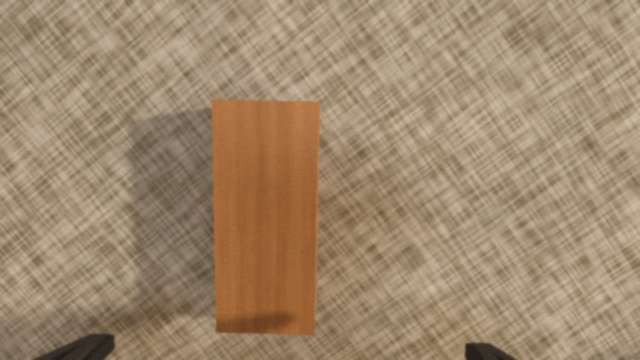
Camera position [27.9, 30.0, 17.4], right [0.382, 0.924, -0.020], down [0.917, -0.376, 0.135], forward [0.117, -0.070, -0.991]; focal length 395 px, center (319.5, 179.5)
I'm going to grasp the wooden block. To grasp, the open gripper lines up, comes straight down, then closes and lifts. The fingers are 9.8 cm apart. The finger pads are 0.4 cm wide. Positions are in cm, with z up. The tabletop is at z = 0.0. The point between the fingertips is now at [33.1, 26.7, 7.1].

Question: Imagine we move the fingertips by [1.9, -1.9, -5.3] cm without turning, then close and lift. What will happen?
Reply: The fingers miss it, and close on air.
